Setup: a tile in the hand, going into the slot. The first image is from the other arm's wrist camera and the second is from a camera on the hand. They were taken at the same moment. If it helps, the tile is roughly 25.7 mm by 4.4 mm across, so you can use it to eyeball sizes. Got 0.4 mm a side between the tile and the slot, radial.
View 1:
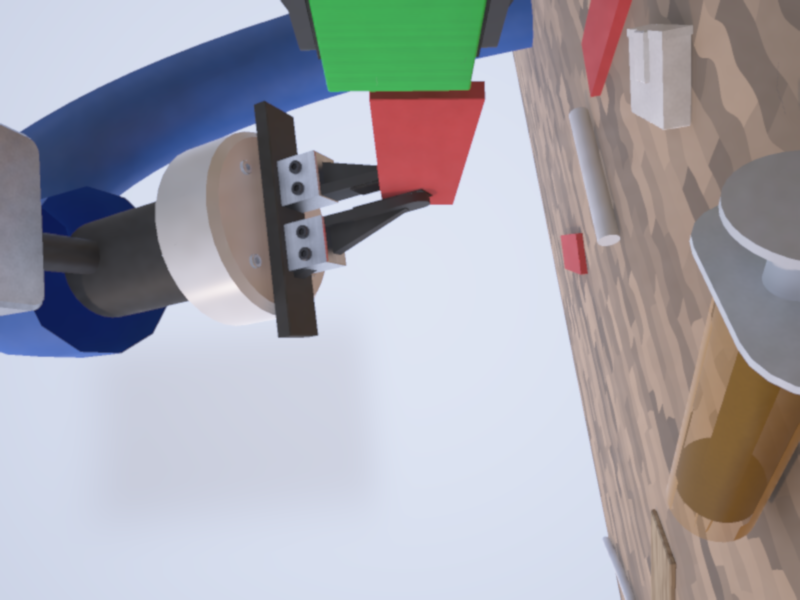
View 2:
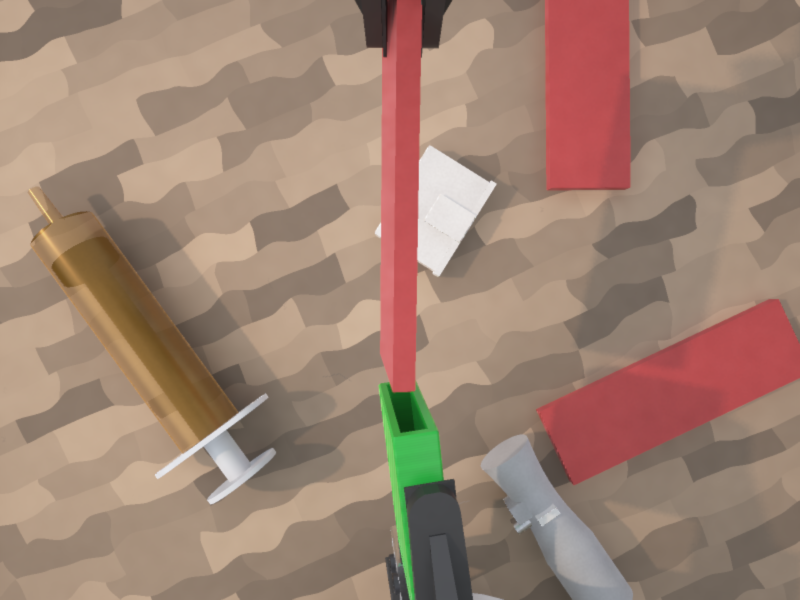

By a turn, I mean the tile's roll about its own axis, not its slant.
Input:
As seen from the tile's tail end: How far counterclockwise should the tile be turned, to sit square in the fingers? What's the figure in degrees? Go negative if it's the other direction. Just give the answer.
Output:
-7
